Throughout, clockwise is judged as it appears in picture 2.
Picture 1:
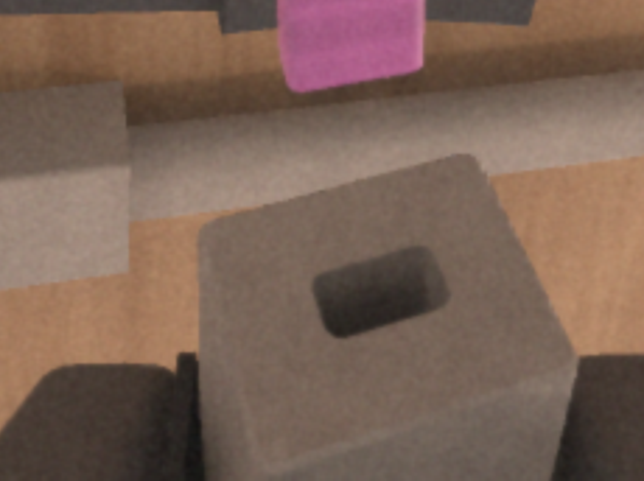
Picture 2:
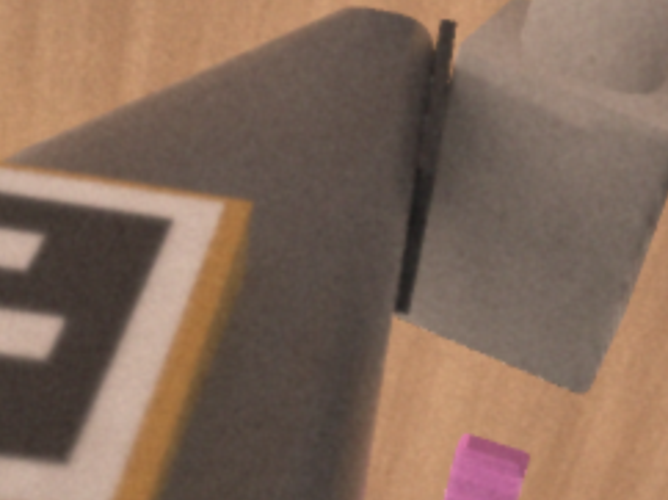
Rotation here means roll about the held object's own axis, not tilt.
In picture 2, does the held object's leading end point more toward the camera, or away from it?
away

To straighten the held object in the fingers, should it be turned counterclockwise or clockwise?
counterclockwise

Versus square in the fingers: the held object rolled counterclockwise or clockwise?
clockwise

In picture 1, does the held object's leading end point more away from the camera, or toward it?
toward
